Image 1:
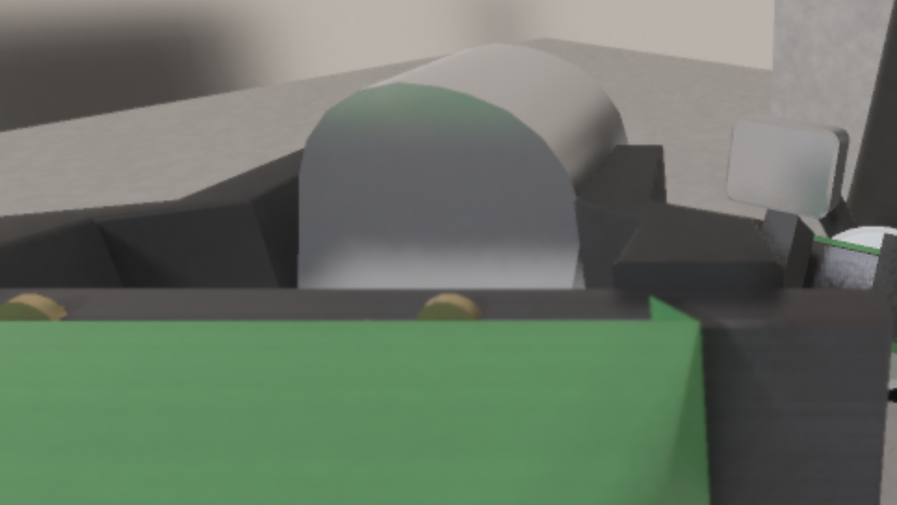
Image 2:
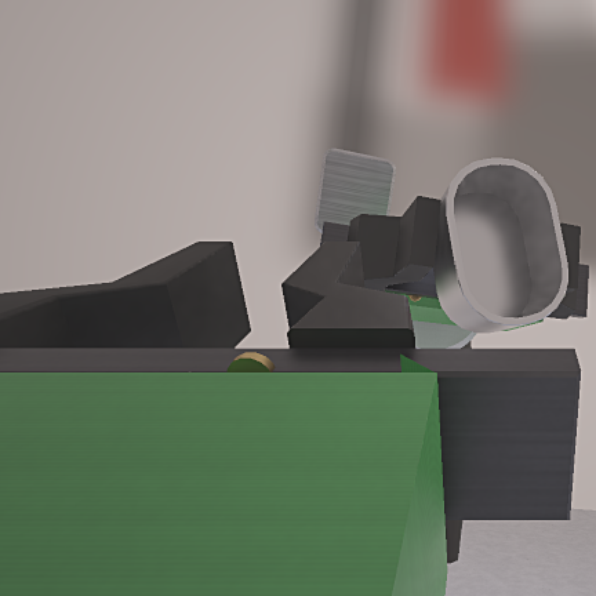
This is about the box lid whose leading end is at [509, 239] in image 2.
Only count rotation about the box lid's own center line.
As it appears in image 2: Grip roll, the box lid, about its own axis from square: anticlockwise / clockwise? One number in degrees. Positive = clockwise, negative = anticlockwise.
-16
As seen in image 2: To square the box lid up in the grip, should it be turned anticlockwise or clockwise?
clockwise
